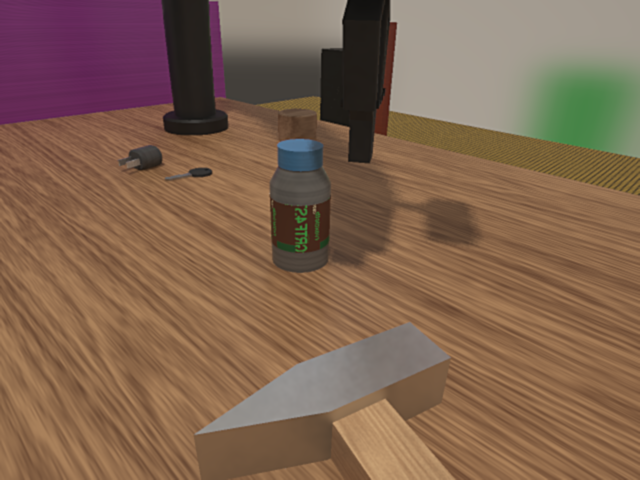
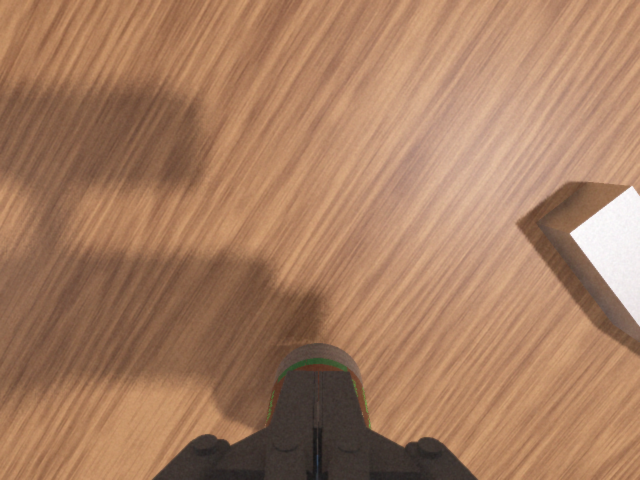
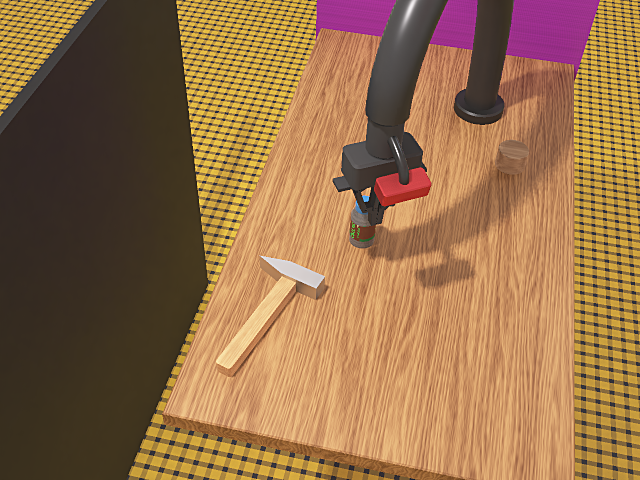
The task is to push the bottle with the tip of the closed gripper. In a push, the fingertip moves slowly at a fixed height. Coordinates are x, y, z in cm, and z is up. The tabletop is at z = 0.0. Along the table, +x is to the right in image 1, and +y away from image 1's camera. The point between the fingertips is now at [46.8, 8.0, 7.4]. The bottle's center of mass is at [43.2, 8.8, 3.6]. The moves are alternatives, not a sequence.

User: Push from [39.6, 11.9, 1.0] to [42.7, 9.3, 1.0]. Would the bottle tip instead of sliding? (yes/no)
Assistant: no

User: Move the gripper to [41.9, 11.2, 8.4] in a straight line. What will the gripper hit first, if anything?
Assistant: The bottle

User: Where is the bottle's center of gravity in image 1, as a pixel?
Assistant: [300, 210]

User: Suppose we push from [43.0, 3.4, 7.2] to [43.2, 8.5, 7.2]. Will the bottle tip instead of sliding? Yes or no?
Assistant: Yes

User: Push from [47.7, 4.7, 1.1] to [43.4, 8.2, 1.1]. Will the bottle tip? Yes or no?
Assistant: No

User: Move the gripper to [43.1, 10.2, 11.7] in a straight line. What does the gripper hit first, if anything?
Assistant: Nothing

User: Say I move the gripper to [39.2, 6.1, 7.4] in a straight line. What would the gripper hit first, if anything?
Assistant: The bottle

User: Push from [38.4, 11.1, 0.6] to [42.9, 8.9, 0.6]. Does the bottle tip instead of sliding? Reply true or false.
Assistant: false

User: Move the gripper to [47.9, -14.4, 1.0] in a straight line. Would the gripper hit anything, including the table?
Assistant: Yes
